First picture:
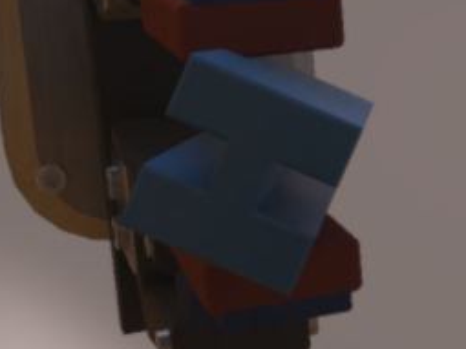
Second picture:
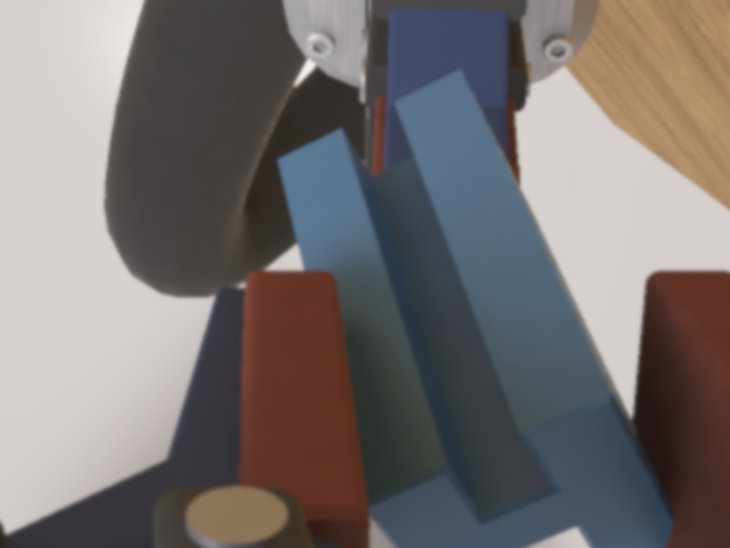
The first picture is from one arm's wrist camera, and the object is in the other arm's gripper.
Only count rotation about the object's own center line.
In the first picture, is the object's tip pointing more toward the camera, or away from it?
Toward

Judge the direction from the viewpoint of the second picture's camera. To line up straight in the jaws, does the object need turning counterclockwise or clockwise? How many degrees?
27 degrees clockwise

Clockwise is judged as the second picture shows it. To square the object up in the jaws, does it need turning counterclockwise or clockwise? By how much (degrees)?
27 degrees clockwise

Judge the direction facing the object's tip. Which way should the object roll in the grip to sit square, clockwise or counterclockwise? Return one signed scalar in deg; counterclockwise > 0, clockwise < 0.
27
